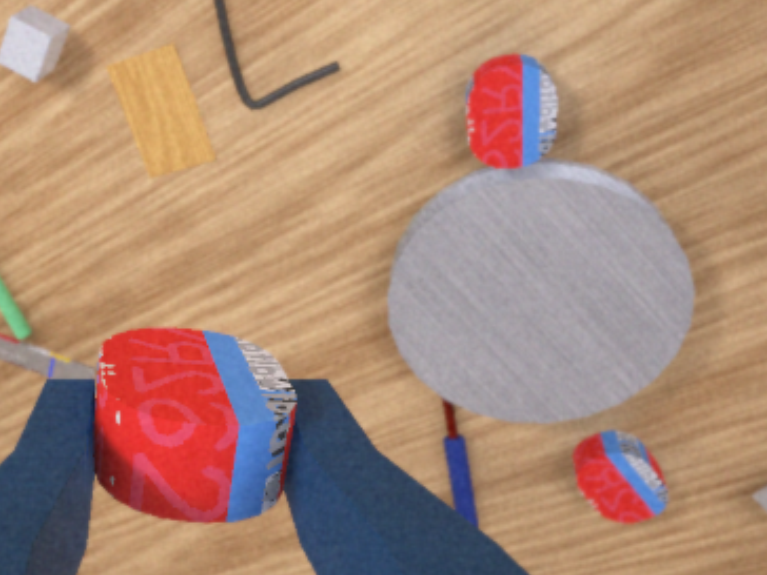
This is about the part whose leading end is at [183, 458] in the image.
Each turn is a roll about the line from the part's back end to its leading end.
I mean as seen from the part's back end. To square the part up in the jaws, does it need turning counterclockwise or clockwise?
Clockwise
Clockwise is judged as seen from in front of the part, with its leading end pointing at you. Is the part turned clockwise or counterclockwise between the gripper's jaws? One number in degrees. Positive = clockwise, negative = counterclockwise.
+4
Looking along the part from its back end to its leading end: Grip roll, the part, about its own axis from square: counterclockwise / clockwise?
Counterclockwise
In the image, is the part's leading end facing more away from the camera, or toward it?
Away
